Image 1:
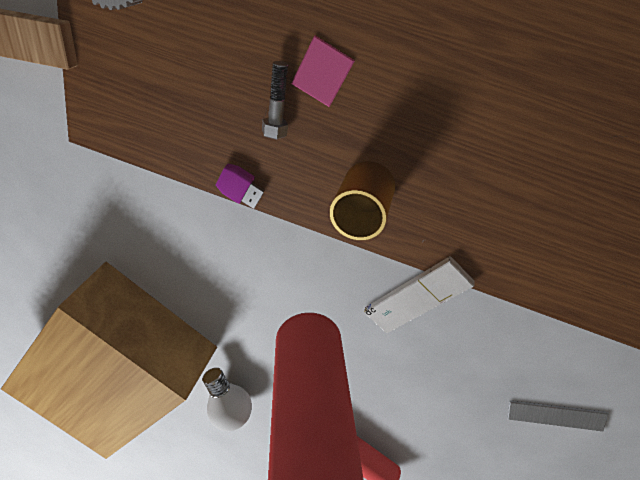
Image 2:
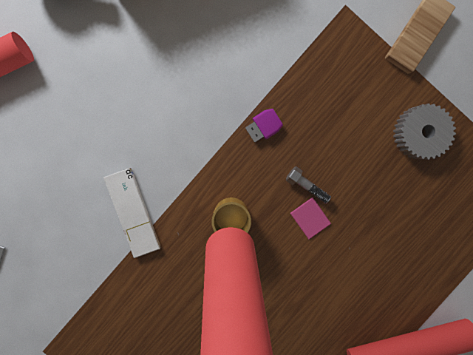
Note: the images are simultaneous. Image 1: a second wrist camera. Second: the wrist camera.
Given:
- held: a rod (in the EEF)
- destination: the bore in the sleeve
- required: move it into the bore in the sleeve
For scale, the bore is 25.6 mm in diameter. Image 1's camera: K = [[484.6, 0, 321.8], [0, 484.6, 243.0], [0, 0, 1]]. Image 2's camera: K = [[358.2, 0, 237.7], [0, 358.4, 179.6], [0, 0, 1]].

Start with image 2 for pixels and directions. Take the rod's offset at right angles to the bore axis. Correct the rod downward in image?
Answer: Yes
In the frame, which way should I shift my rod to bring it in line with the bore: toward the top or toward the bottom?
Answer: bottom
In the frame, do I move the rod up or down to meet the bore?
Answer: down
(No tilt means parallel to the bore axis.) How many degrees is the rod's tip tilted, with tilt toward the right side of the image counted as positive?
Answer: -2°
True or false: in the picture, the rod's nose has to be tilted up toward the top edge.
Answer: False
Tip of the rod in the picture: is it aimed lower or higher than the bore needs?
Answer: higher
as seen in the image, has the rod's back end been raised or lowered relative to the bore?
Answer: it's been lowered.
